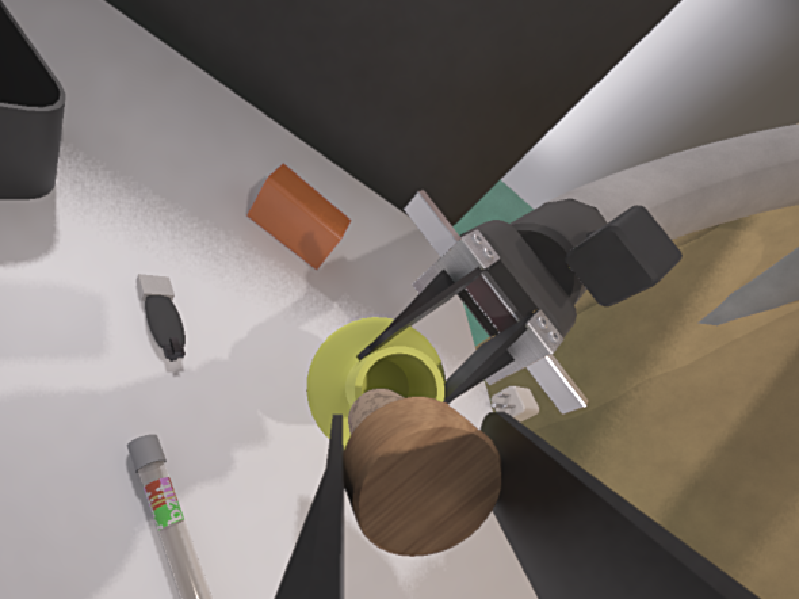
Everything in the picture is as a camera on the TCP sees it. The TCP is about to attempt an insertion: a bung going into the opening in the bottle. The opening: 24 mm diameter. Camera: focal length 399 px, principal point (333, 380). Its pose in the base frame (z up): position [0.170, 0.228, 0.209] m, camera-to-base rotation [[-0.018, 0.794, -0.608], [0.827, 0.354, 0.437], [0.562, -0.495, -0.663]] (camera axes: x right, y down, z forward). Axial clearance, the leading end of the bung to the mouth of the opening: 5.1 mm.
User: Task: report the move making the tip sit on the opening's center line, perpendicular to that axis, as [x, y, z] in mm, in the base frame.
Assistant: [-6.4, 3.8, 7.9]
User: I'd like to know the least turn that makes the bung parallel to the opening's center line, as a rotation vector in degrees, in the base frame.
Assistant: [7, -13, -14]
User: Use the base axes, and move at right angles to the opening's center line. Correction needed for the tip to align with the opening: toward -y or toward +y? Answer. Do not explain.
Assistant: +y
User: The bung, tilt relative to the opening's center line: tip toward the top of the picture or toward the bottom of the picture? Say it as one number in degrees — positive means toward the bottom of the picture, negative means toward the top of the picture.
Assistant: -18
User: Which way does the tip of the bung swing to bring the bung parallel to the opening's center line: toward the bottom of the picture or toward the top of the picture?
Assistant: Down
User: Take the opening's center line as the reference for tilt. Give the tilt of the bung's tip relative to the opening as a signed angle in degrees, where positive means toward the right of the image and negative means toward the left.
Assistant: -8°
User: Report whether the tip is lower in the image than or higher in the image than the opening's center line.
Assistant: Lower
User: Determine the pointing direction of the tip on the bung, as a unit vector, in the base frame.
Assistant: [-0.82, 0.14, -0.56]
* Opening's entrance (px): (399, 391)
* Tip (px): (377, 417)
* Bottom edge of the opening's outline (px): (399, 429)
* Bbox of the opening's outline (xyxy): [361, 353, 437, 429]
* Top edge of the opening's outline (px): (399, 353)
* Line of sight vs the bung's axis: 29°
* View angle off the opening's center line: 12°
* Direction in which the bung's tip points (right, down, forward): [-0.18, -0.32, 0.93]
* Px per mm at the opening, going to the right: 3.2
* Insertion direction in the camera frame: [-0.04, -0.01, 1.00]
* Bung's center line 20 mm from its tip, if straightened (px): (389, 425)
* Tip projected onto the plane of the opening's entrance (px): (375, 415)
